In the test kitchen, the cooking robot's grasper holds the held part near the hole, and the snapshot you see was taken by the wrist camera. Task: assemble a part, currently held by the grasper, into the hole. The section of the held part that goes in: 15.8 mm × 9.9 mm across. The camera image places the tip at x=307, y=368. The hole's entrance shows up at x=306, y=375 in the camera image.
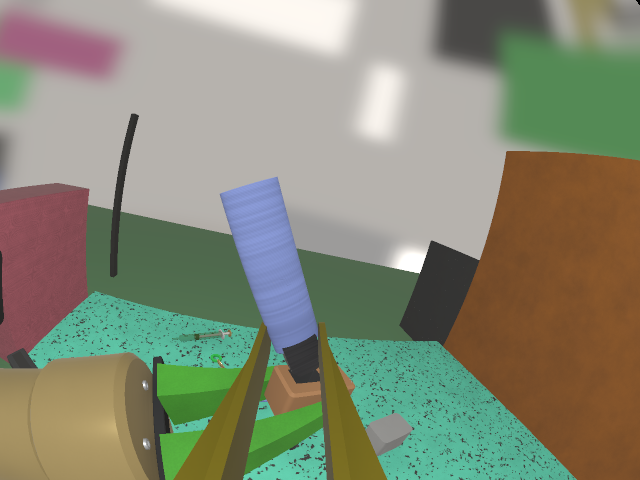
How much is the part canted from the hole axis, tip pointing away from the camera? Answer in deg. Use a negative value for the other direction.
18
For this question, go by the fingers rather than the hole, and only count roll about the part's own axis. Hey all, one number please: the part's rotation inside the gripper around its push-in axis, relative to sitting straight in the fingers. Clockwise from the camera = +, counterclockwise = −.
-24°
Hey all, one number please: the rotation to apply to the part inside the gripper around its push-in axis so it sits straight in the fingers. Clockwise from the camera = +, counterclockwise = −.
24°
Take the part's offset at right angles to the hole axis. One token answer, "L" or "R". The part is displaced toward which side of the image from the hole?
L
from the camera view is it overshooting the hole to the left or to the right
to the left
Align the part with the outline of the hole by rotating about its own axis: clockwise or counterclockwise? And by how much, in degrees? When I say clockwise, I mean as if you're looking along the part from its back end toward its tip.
Counterclockwise, 3 degrees
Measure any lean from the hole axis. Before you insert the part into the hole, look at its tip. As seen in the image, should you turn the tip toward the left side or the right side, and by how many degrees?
The left side, 28 degrees
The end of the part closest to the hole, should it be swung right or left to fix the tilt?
It should be swung left.
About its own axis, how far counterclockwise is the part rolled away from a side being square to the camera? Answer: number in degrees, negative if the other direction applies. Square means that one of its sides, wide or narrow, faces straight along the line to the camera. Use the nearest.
10
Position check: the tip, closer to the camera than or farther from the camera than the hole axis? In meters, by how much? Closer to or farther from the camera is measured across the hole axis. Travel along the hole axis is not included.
Farther, 0.001 m
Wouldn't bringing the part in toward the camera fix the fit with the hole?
Yes
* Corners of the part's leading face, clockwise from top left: x=295, y=369, x=313, y=361, x=318, y=368, x=300, y=376
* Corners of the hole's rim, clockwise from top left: x=287, y=369, x=315, y=368, x=324, y=380, x=296, y=383
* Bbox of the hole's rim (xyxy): [287, 368, 324, 383]
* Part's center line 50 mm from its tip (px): x=277, y=281
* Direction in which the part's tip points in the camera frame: [0.23, 0.92, 0.32]
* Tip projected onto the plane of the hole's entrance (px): x=305, y=373
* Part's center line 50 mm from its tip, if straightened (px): x=345, y=277
